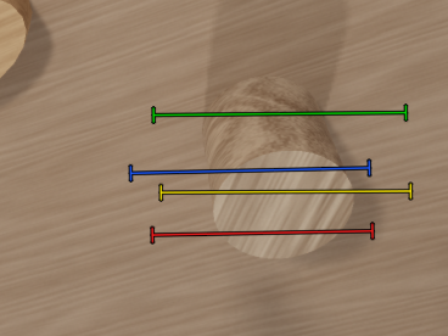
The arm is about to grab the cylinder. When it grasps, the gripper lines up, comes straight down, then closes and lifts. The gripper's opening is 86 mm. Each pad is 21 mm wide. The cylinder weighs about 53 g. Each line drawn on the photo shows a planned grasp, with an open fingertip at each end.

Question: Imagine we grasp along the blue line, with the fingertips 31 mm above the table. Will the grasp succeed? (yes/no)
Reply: yes
